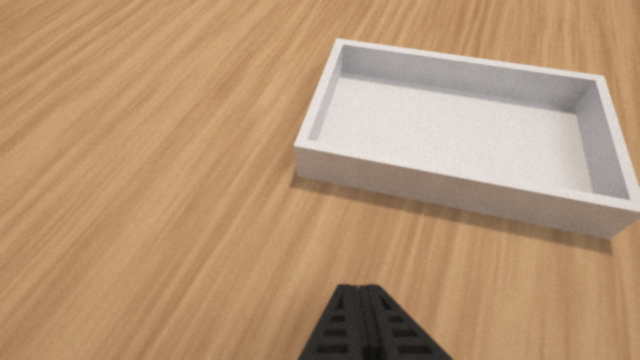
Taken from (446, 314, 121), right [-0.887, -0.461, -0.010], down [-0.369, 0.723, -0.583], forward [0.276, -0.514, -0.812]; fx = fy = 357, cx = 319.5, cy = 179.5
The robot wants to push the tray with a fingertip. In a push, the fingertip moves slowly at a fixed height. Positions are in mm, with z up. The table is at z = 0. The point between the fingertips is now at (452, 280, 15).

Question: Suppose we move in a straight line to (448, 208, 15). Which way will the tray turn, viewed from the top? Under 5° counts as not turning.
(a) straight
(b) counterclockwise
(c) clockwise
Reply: a
